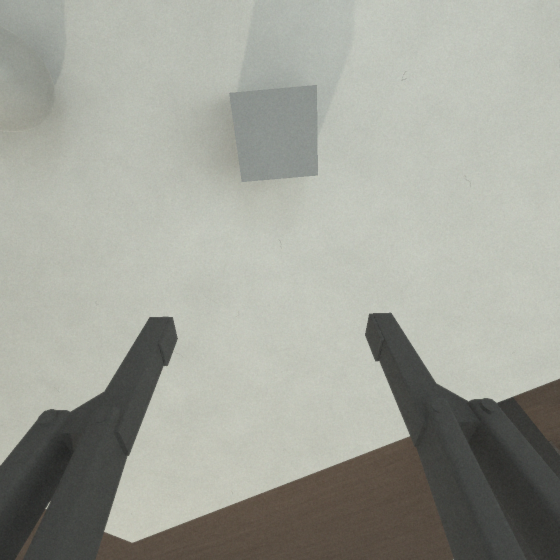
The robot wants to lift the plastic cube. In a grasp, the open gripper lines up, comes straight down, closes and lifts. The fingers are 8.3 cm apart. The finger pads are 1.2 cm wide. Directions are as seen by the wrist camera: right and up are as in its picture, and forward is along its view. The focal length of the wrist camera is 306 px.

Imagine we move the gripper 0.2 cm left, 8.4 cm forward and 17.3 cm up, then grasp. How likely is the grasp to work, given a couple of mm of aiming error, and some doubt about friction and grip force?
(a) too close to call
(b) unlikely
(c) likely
b

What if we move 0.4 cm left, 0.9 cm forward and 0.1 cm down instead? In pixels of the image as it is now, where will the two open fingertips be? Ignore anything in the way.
(173, 326) and (352, 323)

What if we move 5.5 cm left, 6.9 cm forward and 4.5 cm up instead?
(127, 242) and (254, 241)

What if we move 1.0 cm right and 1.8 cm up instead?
(199, 285) and (389, 283)

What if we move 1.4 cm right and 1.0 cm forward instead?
(214, 324) and (391, 321)

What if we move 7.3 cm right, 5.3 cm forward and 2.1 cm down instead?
(327, 348) and (462, 345)

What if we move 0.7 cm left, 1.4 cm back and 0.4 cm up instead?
(145, 321) and (359, 318)

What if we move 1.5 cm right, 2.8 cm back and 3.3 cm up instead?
(191, 244) and (432, 241)

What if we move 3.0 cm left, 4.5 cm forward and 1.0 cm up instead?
(149, 299) and (293, 296)
